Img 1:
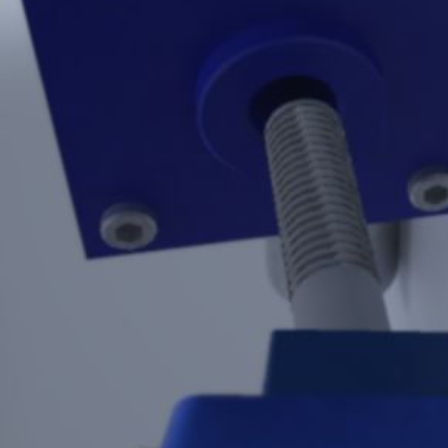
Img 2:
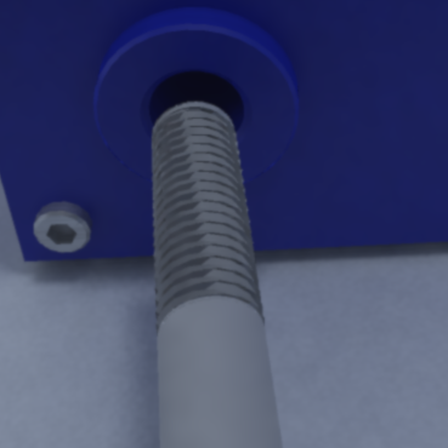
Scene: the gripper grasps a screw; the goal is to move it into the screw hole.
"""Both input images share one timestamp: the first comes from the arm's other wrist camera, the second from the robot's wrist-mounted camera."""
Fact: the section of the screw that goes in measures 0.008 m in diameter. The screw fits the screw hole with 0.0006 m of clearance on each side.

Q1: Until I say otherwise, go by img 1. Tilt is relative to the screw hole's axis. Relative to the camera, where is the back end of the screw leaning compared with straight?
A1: Toward the camera
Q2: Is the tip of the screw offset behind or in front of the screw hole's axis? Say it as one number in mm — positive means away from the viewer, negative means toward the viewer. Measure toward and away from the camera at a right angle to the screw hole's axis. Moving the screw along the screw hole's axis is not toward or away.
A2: 0
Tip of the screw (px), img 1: (303, 129)
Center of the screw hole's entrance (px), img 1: (294, 114)
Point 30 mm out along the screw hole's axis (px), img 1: (335, 349)
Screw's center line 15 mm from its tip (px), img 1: (322, 225)
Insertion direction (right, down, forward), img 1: [-0.19, -0.67, 0.72]
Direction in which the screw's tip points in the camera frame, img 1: [-0.19, -0.58, 0.79]
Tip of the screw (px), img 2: (193, 134)
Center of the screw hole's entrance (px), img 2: (196, 115)
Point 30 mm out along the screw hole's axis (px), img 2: (172, 366)
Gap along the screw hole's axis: 2 mm
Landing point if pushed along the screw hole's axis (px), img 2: (194, 121)
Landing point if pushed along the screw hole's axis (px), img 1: (300, 115)
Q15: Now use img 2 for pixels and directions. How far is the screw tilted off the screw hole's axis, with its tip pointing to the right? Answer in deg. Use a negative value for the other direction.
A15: -6
